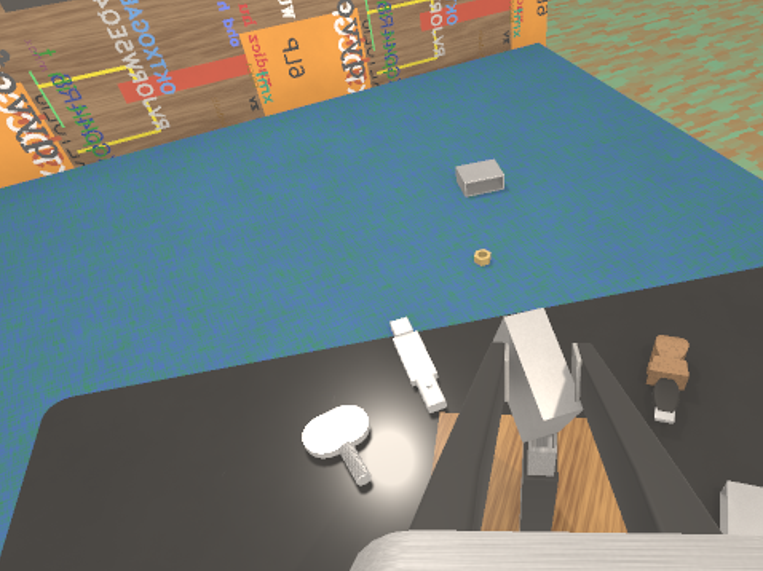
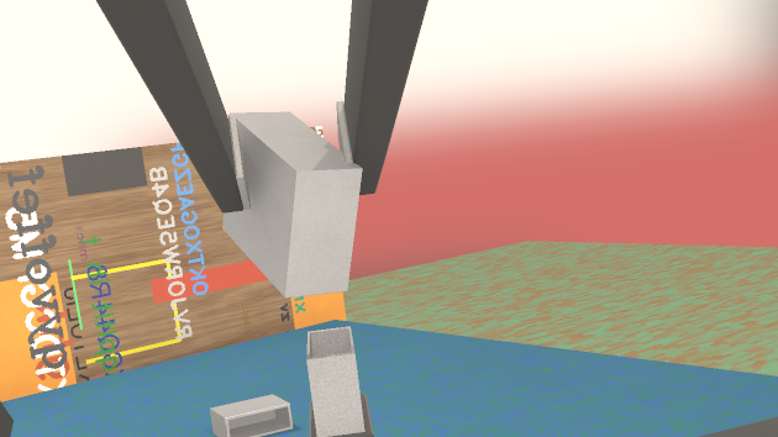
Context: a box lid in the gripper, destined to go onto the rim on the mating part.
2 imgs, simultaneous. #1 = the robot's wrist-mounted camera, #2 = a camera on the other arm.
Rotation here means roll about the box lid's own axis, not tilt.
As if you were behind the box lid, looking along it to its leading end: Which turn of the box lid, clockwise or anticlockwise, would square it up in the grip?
Clockwise
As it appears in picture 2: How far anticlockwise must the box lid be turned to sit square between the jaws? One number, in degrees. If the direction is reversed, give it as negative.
-21
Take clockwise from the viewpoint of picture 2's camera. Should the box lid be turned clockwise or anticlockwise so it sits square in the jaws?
Clockwise
